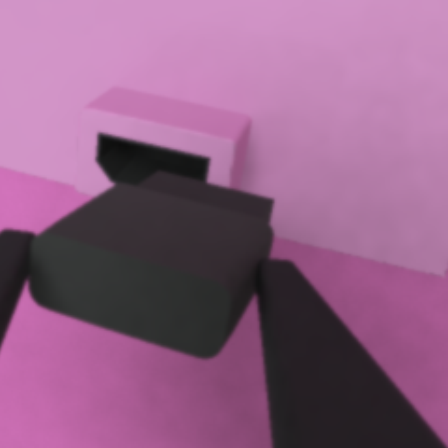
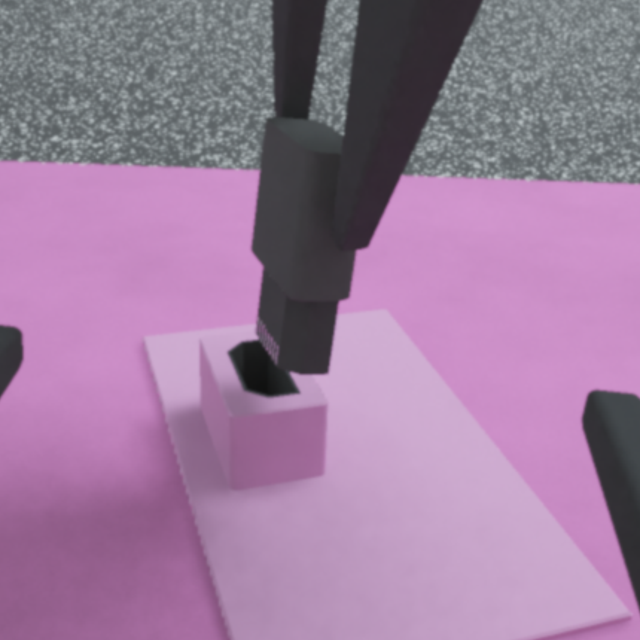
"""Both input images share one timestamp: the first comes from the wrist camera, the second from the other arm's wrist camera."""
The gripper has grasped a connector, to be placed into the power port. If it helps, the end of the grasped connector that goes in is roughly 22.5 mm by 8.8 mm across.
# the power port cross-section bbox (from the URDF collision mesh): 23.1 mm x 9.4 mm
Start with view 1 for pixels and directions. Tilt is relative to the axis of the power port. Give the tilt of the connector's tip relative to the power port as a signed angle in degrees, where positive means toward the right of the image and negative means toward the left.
+3°
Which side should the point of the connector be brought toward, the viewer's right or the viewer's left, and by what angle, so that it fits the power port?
The viewer's left, 3°
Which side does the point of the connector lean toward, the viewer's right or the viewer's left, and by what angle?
The viewer's right, 3°
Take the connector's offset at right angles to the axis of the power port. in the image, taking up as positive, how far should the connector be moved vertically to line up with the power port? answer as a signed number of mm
+0.9 mm
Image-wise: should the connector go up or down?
Up
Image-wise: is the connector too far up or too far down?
Too far down
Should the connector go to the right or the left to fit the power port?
It should go to the left.
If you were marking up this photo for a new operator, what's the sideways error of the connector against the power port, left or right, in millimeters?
Right, 16.3 mm
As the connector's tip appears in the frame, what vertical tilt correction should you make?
Tip tilted up
